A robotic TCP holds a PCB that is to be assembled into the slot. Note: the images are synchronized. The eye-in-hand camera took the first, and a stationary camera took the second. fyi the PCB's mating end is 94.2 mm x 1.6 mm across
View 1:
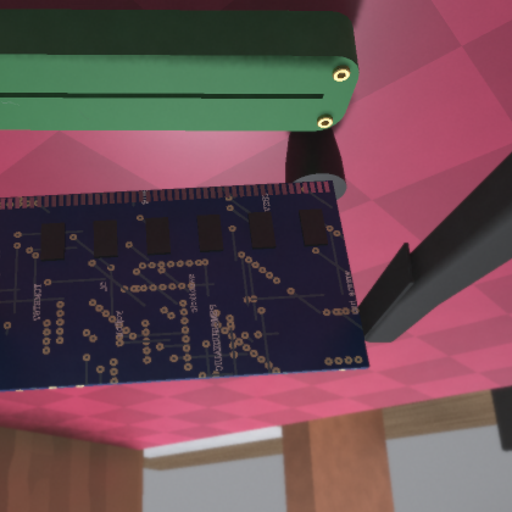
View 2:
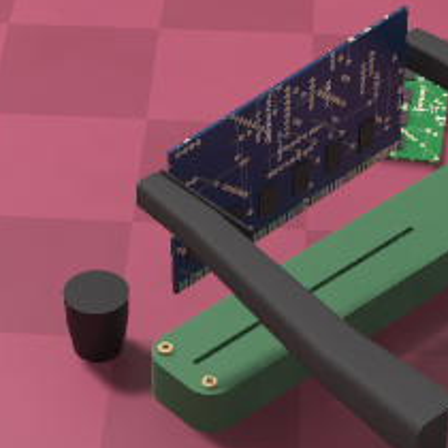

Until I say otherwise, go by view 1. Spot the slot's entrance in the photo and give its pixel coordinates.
(158, 95)
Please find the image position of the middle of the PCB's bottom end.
(165, 190)
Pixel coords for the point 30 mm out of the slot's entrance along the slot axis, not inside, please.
(157, 185)
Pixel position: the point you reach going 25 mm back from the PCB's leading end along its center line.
(170, 268)
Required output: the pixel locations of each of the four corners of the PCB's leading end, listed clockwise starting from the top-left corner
(3, 197), (324, 180), (322, 183), (5, 200)
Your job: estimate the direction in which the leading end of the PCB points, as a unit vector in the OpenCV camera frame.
[-0.07, -0.92, 0.40]
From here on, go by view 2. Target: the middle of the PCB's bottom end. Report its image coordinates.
(289, 217)
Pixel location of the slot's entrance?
(307, 293)
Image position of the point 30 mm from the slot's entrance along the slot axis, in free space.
(310, 218)
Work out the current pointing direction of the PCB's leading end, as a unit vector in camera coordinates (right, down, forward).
[0.07, 0.75, 0.65]
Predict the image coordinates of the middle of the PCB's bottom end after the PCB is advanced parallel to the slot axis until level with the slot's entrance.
(287, 286)
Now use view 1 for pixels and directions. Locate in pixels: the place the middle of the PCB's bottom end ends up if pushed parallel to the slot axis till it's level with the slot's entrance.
(166, 111)
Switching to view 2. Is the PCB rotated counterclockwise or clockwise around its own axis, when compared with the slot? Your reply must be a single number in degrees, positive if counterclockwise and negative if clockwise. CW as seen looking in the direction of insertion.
0
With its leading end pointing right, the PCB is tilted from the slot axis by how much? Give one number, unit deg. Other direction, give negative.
1
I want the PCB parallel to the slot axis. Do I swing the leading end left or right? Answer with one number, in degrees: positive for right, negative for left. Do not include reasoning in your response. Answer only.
-1
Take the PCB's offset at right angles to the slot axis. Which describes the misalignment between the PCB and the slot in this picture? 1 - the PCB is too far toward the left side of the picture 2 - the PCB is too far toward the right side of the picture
1
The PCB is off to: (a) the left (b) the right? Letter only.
a
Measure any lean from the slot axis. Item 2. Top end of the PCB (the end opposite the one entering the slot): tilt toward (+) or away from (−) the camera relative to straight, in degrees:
4°
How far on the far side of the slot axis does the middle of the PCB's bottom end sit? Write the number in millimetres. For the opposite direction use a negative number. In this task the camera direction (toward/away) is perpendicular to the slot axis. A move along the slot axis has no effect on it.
2.9
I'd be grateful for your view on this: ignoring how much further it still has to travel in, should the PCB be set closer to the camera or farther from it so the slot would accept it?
closer
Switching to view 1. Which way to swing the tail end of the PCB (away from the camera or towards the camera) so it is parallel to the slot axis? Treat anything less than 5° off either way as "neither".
neither
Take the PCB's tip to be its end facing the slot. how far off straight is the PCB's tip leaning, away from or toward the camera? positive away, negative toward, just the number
+2°
